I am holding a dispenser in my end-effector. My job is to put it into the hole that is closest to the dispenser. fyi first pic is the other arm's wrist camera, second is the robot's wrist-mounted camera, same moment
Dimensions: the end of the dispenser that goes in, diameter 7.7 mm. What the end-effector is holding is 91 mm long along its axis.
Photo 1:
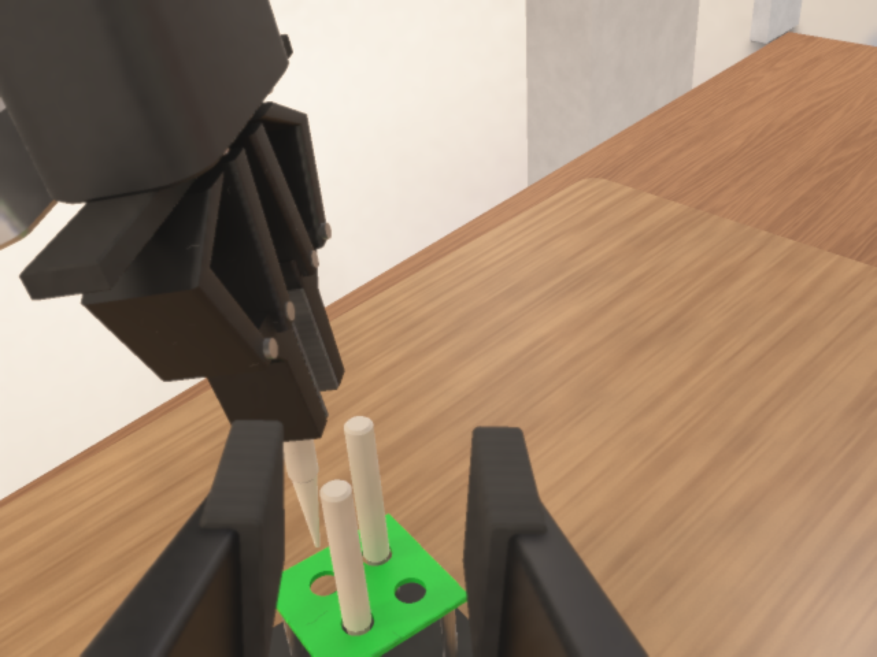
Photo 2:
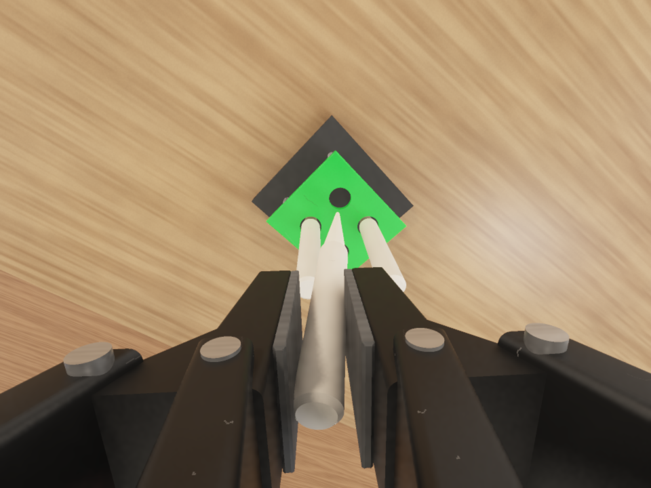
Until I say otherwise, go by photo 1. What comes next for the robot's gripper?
Tilt the dispenser's tail end 6.1 degrees farther from the camera, pivoting on its tip. Move the dispenser 2 mm farther from the camera. Then slide it straight in.
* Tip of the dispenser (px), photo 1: [317, 545]
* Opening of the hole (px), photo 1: [325, 583]
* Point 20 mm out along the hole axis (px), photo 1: [317, 539]
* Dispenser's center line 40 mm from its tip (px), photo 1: [300, 458]
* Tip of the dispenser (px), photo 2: [337, 213]
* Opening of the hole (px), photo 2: [340, 198]
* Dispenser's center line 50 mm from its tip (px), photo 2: [330, 279]
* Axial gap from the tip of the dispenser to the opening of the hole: 20 mm
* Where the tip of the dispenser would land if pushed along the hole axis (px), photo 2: [335, 200]
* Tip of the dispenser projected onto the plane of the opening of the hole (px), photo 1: [325, 589]

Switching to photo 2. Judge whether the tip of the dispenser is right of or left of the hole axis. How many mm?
Left, 2 mm

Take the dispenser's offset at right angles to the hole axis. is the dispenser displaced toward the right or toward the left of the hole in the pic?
toward the left
